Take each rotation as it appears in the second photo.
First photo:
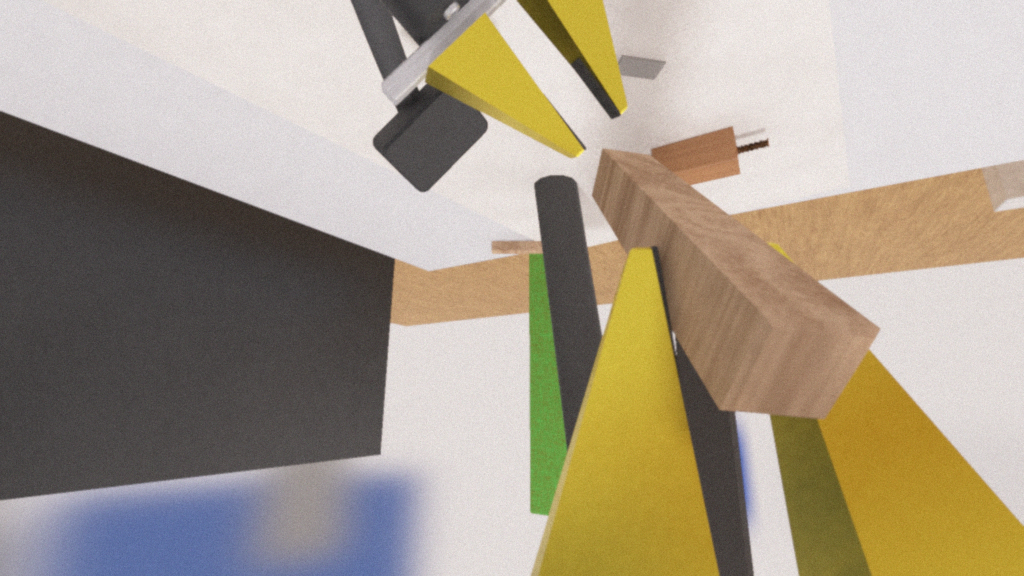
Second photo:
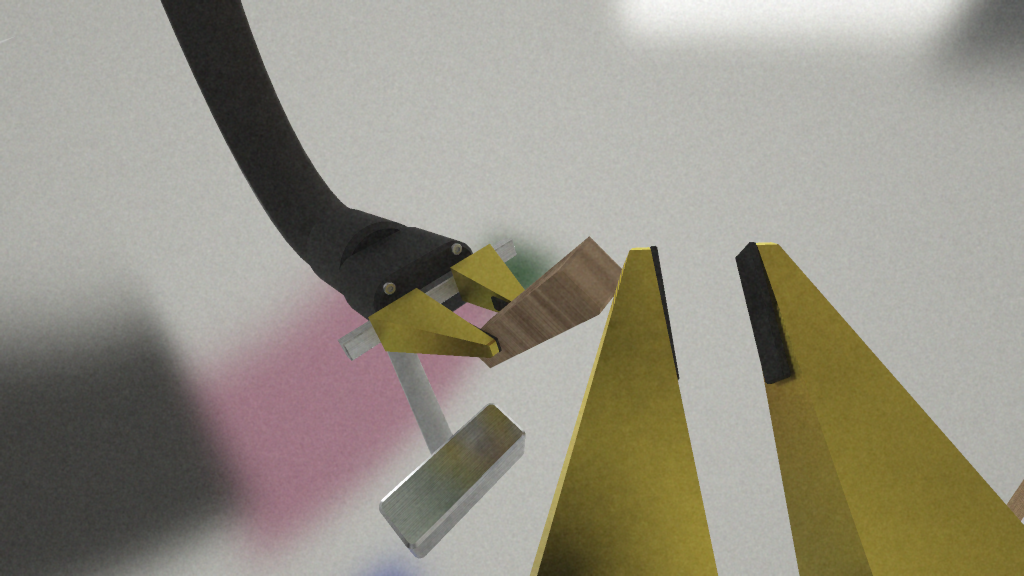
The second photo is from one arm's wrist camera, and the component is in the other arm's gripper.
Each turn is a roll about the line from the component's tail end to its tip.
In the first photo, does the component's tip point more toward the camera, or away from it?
Away

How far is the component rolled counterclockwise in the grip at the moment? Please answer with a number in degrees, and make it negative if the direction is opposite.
11

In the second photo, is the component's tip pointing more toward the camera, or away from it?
Toward

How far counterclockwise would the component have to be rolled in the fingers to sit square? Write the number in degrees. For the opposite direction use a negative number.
-11
